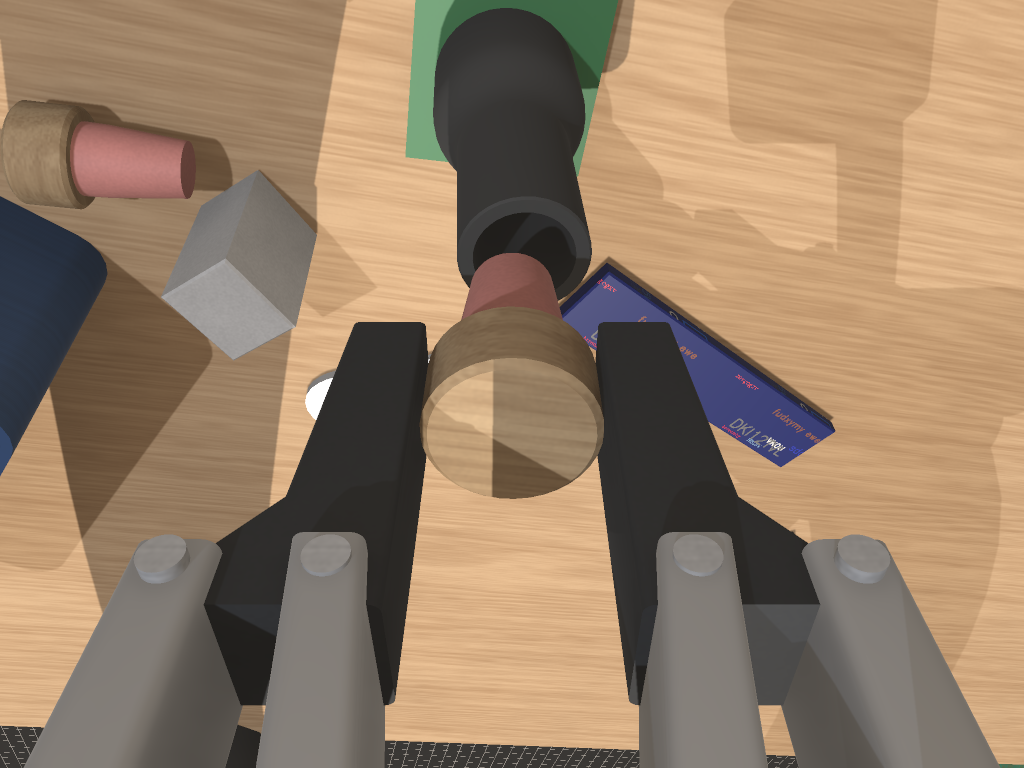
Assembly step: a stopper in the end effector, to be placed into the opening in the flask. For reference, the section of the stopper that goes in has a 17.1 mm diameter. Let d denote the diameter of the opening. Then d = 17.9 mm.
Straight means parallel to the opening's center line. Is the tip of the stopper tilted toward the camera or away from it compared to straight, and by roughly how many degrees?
Away from the camera, 6°
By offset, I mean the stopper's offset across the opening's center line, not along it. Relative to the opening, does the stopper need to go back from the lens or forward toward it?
Forward toward the lens, 0.8 mm.
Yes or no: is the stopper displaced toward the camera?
No
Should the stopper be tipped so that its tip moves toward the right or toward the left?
Its tip should move toward the left.
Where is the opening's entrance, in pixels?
(524, 257)
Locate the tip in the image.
(512, 289)
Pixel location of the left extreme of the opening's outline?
(473, 262)
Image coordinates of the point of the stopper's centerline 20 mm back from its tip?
(512, 359)
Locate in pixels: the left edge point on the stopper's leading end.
(471, 292)
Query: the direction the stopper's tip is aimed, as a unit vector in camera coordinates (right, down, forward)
[0.00, -0.60, 0.80]
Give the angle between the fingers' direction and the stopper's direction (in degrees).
0
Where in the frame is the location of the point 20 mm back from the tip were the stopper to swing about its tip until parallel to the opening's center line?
(518, 371)
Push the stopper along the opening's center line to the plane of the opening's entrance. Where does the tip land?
(509, 263)
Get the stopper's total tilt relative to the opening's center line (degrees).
7
